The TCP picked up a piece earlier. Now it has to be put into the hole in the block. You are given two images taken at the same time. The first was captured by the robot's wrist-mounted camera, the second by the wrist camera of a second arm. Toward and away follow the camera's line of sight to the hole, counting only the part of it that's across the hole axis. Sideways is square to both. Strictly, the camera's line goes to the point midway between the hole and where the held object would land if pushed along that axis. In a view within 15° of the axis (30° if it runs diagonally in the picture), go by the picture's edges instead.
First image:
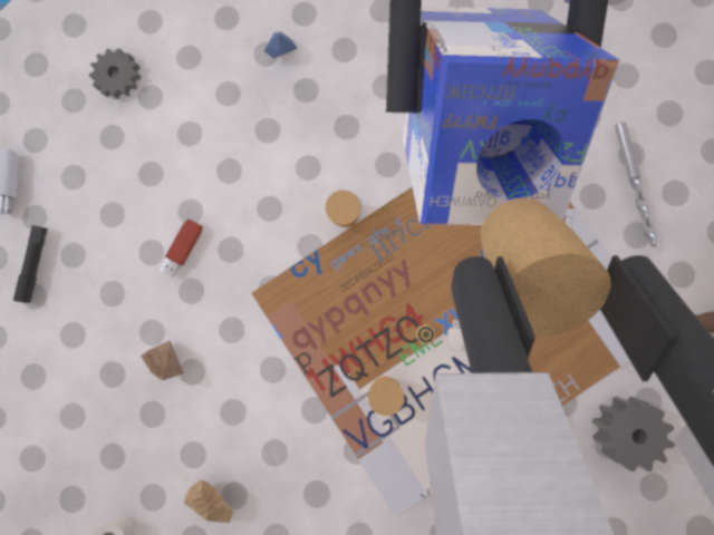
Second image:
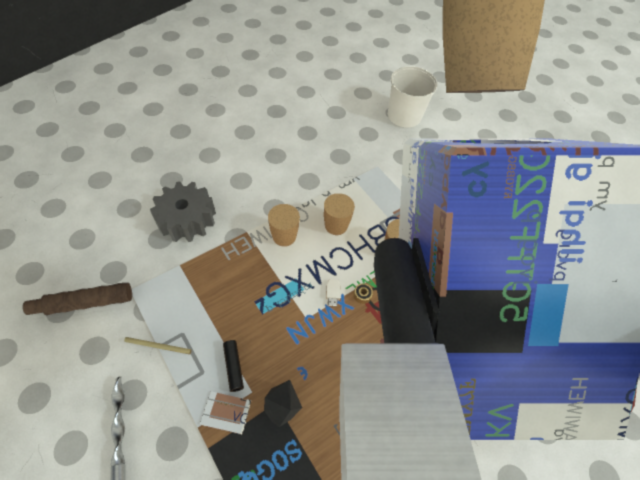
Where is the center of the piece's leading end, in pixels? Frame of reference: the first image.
(516, 229)

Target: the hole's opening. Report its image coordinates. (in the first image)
(520, 162)

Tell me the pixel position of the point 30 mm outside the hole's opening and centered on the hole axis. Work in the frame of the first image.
(551, 212)

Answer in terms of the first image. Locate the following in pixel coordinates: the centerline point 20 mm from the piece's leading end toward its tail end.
(537, 268)

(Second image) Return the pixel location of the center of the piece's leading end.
(484, 91)

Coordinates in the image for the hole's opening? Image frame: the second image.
(495, 141)

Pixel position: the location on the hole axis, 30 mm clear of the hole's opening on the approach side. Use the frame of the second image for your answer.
(509, 21)

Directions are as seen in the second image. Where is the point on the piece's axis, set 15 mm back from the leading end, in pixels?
(489, 37)

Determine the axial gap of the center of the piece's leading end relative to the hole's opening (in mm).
14

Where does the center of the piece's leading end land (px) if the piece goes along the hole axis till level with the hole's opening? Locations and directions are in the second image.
(479, 139)

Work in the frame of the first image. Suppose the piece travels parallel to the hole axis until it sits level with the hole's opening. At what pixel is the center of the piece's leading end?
(505, 206)

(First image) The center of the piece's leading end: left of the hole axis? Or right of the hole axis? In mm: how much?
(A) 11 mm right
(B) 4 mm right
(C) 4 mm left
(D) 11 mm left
D

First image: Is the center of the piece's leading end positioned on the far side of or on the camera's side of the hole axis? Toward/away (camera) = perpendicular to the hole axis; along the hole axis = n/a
far side

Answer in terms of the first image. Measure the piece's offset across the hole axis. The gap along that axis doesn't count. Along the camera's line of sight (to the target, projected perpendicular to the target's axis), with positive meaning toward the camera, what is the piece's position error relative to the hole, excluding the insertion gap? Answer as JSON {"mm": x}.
{"mm": -12}
